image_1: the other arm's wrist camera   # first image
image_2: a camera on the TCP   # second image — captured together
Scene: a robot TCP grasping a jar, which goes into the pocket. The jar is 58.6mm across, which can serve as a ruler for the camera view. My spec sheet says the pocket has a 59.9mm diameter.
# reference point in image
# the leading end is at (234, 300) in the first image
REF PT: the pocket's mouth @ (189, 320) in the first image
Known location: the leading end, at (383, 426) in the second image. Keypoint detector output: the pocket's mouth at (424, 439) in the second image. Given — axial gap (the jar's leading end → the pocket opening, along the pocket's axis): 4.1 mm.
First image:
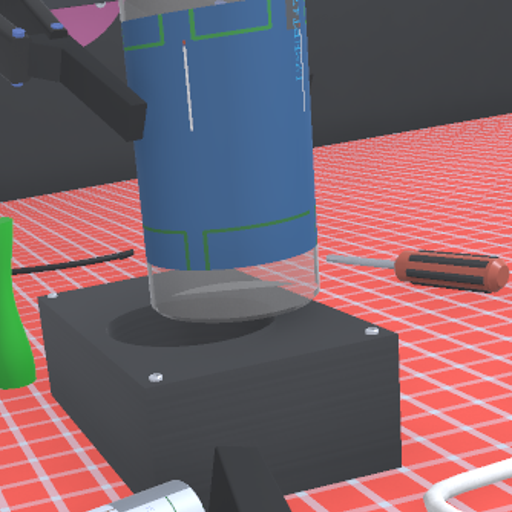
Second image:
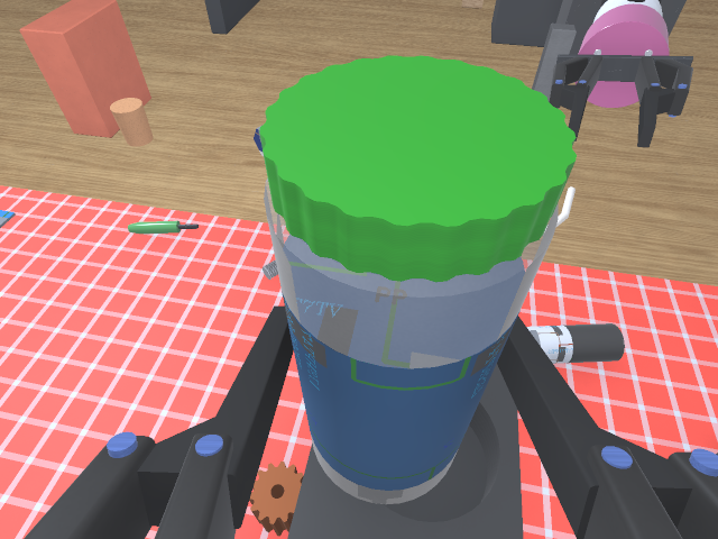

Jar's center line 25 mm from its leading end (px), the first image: (228, 231)
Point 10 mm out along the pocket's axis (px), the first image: (187, 293)
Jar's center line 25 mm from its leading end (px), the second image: (386, 398)
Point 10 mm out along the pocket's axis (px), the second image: (427, 429)
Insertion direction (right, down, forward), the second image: [0.00, 0.67, 0.75]
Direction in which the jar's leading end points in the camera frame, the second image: [0.00, 0.67, 0.75]
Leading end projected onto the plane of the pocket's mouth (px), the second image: (383, 430)
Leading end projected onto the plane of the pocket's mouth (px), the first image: (235, 311)
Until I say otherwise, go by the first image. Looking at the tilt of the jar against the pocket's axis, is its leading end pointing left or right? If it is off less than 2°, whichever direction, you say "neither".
neither
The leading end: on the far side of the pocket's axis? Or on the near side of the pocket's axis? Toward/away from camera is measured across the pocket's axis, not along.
Far side
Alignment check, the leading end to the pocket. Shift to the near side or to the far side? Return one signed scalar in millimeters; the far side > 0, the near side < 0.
-6.0
